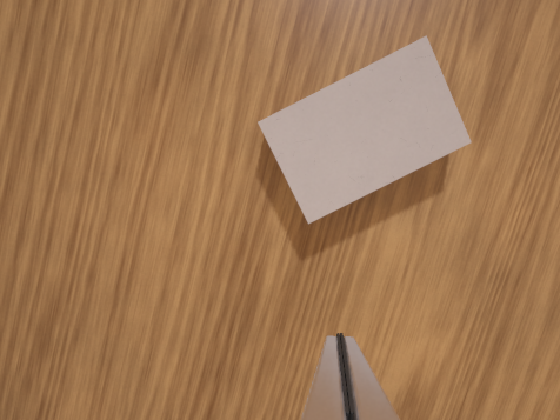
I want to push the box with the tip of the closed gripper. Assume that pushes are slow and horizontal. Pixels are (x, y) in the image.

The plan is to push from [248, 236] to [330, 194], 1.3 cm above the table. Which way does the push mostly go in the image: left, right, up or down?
right

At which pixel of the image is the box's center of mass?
[361, 136]

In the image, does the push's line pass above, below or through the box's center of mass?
Below it

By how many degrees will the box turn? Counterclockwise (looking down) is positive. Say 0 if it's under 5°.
11
